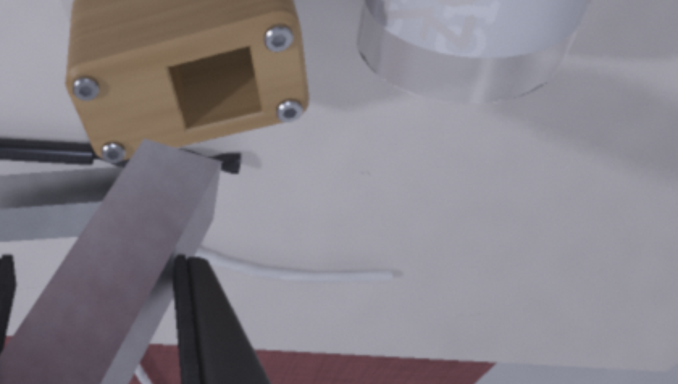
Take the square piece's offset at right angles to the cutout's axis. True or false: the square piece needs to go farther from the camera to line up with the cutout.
False

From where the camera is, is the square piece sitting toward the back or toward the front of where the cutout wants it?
back

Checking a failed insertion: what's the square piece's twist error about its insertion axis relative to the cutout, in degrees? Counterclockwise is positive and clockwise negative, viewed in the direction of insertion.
-17°

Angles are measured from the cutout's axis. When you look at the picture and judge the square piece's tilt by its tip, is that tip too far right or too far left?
The tip is too far right.

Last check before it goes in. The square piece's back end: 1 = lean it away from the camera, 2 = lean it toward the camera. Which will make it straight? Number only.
1

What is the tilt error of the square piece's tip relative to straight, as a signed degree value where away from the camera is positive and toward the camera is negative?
+4°

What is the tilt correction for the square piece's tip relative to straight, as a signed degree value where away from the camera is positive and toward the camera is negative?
-4°

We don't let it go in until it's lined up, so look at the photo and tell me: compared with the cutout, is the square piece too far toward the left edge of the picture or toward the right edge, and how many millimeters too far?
Toward the left edge, 11 mm

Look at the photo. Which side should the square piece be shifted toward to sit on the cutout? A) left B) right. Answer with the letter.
B
